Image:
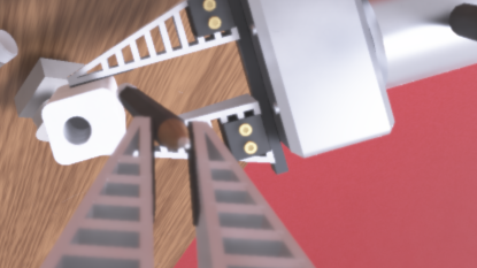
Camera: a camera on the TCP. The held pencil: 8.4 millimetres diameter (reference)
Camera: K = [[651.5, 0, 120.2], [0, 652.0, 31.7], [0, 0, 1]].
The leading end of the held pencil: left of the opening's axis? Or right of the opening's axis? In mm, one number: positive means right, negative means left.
19.7
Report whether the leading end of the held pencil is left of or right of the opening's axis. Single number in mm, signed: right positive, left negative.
19.7
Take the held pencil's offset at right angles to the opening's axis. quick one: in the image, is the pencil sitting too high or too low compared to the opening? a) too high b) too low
a
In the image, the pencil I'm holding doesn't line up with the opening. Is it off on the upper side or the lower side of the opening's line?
upper
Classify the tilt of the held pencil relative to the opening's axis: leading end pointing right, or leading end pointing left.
Left
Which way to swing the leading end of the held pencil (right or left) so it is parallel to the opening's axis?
Right
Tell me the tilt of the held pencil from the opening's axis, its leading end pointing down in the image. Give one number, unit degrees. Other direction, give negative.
3
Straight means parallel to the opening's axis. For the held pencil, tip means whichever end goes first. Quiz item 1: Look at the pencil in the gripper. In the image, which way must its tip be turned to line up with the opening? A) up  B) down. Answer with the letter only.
A
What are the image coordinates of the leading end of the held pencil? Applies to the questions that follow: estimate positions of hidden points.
(126, 93)
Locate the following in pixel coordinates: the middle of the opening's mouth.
(76, 130)
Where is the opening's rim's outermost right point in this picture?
(91, 130)
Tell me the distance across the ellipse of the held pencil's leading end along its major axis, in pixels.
17
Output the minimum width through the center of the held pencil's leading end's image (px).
16
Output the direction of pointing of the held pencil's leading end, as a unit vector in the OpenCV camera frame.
[-0.11, -0.01, 0.99]
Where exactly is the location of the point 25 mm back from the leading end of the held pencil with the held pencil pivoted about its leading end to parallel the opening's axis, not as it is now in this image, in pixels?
(126, 104)
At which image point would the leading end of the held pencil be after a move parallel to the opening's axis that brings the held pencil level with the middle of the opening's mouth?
(126, 89)
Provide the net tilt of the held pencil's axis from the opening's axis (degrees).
7
